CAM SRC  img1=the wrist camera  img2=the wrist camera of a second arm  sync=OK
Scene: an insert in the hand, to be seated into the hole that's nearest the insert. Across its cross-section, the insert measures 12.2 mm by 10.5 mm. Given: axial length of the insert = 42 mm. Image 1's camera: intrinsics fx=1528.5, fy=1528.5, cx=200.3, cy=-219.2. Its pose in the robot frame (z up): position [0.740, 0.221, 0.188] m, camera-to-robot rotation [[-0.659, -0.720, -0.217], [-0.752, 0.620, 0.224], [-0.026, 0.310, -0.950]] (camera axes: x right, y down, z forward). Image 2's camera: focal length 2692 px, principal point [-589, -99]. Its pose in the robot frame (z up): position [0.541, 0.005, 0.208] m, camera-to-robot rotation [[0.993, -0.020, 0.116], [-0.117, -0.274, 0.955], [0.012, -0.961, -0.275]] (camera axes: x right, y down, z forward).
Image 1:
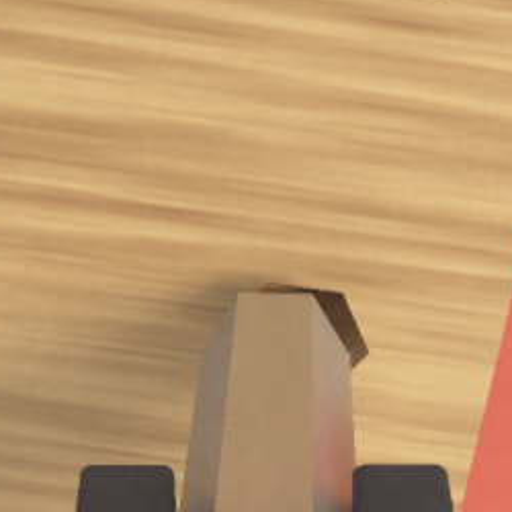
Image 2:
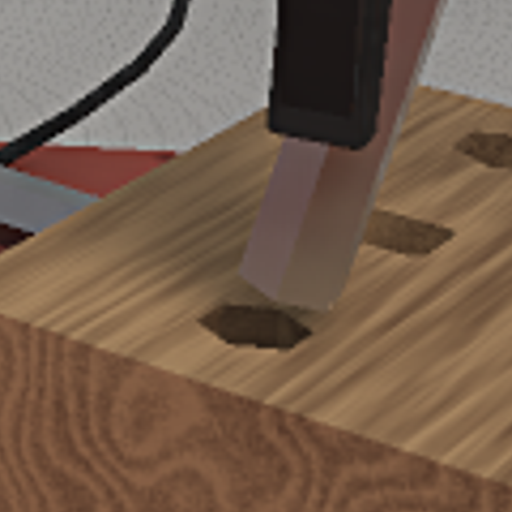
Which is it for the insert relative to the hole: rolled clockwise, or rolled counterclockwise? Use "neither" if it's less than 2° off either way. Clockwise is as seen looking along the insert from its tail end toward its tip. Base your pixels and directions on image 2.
Counterclockwise

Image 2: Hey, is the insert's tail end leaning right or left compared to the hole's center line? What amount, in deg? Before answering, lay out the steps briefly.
Tip at [289, 285]
10 mm back along its center line: [316, 206]
If it were straight, that would be at [298, 202]
The difference has a component of 18.7 px right
At about 9.39 px/mm, that's 18.7 / 9.39 = 2.0 mm
Its tail end leans asin(2.0 / 10) = 12° that way, so its tip points left
Final answer: 12° right
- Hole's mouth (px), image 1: [294, 342]
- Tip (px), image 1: [275, 354]
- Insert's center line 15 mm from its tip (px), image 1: [271, 456]
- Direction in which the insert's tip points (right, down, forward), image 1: [0.07, -0.12, 0.99]
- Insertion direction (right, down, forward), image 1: [0.03, -0.31, 0.95]
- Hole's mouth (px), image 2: [254, 326]
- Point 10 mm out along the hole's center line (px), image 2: [263, 244]
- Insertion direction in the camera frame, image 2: [-0.01, 0.96, 0.27]
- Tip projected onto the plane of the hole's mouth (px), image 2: [284, 327]
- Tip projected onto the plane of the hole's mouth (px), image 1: [274, 313]
